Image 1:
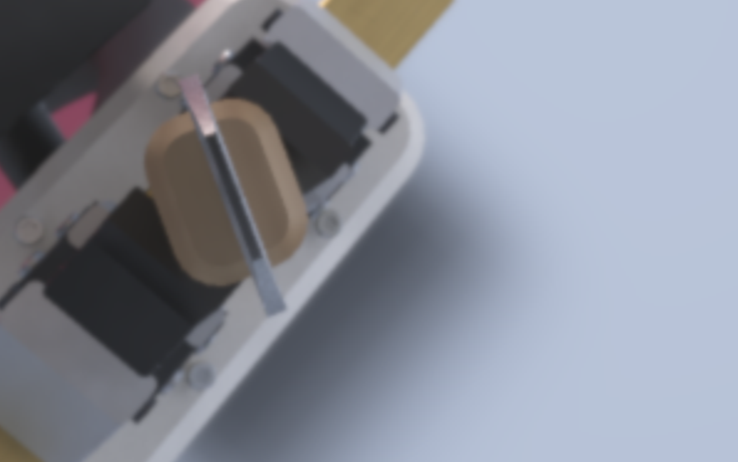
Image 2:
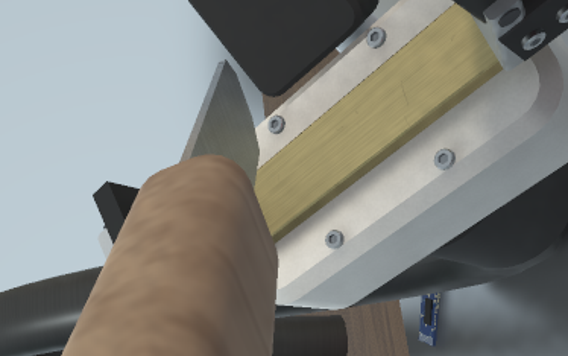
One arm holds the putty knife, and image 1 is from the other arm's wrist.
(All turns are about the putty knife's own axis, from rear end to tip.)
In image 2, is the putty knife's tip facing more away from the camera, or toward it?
Away

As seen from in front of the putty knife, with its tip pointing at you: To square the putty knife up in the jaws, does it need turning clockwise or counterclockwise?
Counterclockwise

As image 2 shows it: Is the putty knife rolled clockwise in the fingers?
No
